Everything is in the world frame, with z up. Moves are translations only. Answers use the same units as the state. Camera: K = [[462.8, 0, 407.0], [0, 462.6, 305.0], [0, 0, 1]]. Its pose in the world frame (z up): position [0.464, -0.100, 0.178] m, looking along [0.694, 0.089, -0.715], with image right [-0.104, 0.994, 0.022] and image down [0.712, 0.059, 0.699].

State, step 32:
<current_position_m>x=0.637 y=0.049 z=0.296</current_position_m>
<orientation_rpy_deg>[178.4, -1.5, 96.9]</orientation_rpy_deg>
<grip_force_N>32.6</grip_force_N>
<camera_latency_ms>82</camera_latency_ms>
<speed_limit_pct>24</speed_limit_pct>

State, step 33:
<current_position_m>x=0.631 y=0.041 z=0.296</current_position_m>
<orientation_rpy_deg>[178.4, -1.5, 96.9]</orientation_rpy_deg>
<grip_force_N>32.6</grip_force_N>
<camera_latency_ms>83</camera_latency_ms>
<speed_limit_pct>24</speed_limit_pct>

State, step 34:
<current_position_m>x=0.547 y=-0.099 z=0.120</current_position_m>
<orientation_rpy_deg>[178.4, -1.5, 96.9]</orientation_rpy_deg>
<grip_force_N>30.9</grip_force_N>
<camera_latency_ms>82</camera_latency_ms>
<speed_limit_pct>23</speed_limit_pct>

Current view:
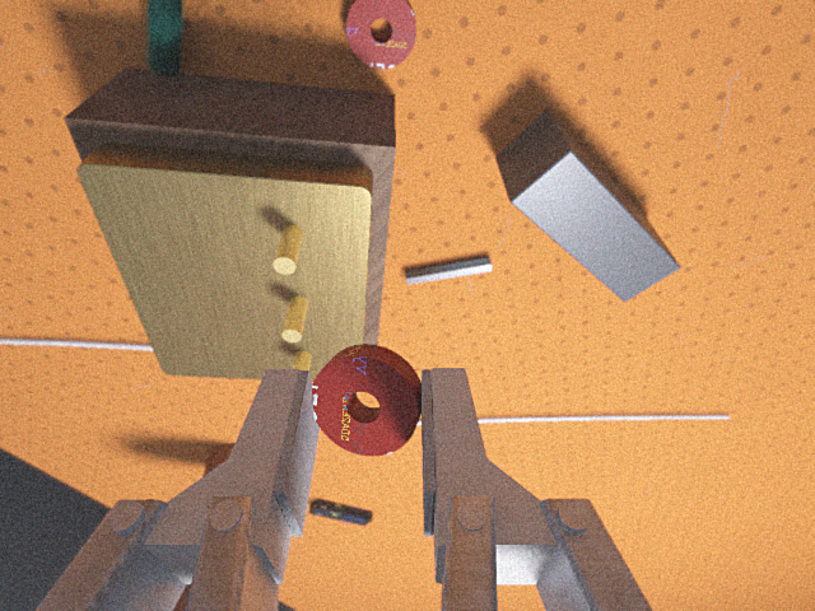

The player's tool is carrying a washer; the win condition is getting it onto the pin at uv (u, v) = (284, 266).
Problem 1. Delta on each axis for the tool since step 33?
x=-0.084 y=-0.140 z=-0.176
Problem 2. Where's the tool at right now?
x=0.547 y=-0.099 z=0.120
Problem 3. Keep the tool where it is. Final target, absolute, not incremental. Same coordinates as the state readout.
x=0.547 y=-0.099 z=0.120
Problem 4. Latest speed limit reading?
23%
